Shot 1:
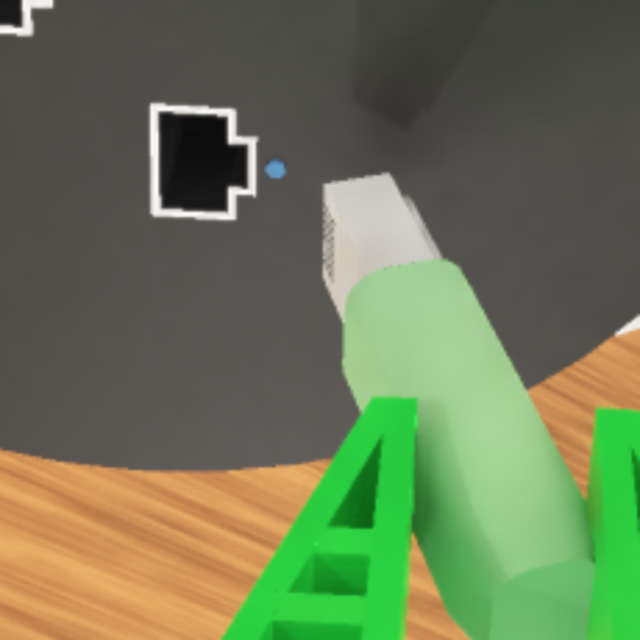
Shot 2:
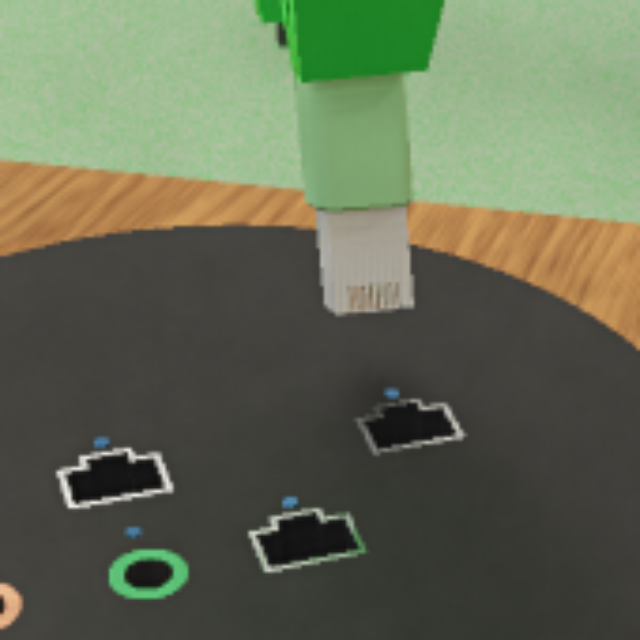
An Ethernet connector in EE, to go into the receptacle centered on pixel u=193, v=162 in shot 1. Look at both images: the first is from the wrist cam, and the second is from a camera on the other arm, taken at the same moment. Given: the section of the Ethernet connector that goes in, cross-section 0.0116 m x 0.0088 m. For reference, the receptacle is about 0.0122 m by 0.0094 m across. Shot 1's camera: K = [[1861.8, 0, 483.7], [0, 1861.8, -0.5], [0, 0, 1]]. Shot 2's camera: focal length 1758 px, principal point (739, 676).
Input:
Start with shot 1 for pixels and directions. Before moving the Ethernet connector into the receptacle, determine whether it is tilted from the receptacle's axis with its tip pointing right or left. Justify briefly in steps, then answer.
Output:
Tip at (354, 223)
50 mm back along its center line: (540, 607)
If it were straight, that would be at (303, 605)
The difference has a component of 237.4 px right
At about 12.89 px/mm, that's 237.4 / 12.89 = 18.4 mm
Its back end leans asin(18.4 / 50) = 22° that way, so its tip points left
Answer: left
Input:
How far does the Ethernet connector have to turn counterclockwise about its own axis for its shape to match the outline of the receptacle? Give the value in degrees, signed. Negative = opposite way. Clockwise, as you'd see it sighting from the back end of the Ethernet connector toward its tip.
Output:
-1
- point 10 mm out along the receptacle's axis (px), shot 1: (177, 218)
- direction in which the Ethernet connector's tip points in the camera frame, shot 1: [-0.35, -0.51, 0.79]
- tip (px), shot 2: (369, 307)
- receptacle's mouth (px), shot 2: (410, 428)
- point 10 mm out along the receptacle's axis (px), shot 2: (409, 371)
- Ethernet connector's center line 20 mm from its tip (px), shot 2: (357, 169)
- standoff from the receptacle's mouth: 9.7 mm
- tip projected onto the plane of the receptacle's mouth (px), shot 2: (371, 362)
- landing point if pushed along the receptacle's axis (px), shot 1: (362, 170)
